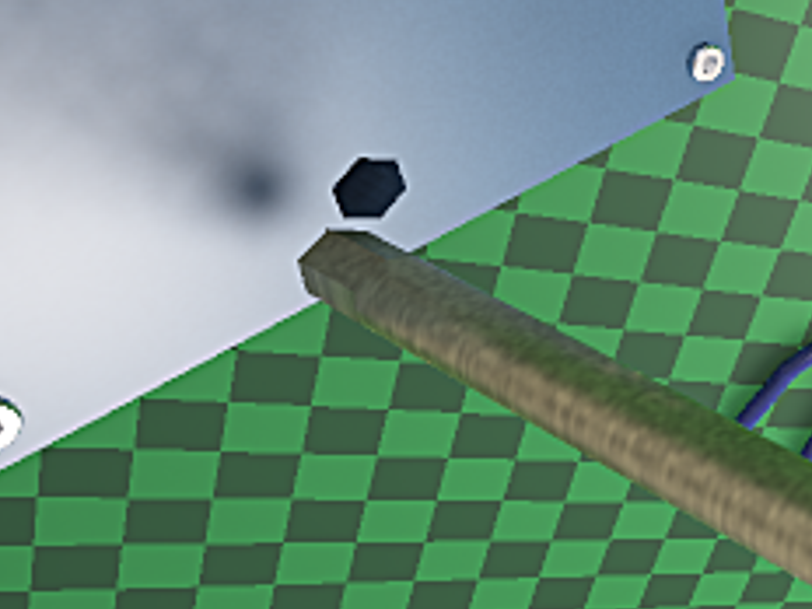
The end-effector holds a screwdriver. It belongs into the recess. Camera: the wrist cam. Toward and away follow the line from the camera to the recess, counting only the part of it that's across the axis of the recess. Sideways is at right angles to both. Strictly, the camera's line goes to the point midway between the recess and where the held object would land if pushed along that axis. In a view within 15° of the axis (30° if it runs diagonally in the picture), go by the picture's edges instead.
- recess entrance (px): (370, 188)
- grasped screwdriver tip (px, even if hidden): (334, 259)
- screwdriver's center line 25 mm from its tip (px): (499, 350)
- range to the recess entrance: 13.4 cm
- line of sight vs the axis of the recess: 36°
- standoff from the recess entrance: 8 mm
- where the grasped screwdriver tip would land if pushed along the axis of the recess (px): (288, 229)
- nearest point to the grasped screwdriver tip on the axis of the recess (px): (416, 215)

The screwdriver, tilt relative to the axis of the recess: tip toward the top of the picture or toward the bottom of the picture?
down

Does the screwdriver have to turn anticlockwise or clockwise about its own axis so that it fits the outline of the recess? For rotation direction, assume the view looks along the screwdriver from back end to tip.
anticlockwise

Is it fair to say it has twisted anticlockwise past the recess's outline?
No

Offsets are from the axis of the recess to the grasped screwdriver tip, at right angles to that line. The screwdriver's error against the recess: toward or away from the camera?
Toward
